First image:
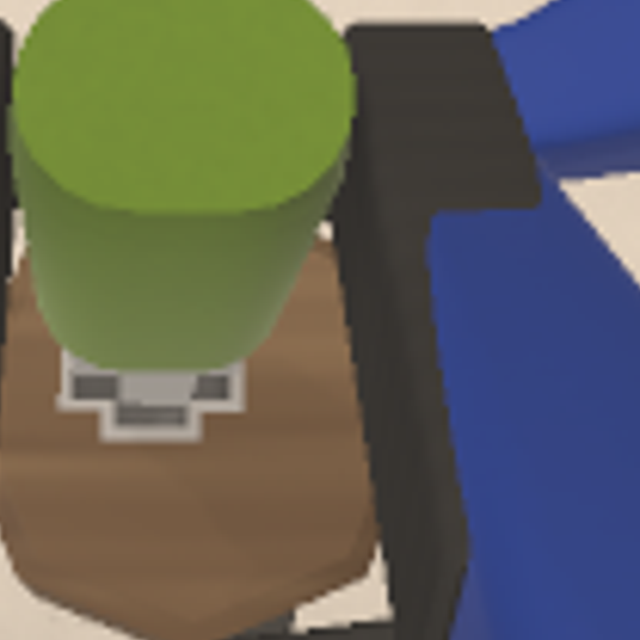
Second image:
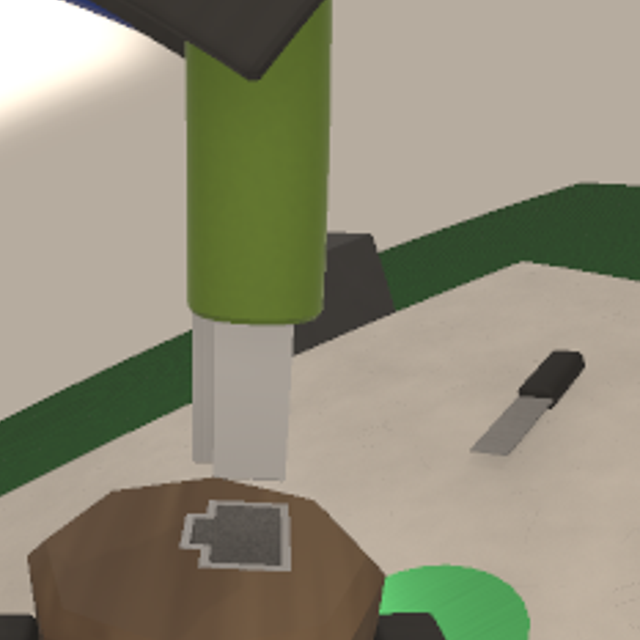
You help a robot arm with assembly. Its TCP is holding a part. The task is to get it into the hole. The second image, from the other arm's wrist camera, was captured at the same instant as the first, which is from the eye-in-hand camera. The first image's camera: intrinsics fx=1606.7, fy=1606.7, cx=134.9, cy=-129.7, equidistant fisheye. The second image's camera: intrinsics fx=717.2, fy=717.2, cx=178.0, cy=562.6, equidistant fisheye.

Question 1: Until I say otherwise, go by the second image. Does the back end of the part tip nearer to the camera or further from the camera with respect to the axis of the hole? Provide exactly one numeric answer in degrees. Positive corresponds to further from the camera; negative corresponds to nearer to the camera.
0
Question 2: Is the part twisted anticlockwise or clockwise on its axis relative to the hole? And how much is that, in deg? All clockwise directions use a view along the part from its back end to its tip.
0 deg
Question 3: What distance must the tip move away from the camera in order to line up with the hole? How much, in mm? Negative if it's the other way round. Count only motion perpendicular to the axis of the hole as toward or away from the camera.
0
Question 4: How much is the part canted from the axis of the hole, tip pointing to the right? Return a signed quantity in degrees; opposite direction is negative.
0
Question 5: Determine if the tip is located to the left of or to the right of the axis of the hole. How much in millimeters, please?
0 mm
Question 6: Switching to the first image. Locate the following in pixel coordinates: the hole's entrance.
(151, 354)
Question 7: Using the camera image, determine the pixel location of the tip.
(154, 331)
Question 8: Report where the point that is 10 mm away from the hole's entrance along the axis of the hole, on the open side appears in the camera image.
(154, 328)
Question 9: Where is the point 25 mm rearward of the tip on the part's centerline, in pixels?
(165, 241)
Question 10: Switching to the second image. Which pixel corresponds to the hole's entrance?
(247, 533)
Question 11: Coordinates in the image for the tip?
(250, 455)
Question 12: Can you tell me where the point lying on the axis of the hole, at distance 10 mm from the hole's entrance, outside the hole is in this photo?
(250, 445)
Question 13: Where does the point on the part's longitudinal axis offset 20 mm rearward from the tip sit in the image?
(256, 253)
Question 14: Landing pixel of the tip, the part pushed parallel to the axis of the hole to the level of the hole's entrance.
(247, 533)
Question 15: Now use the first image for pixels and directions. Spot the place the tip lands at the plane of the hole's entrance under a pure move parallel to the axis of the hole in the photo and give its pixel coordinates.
(151, 354)
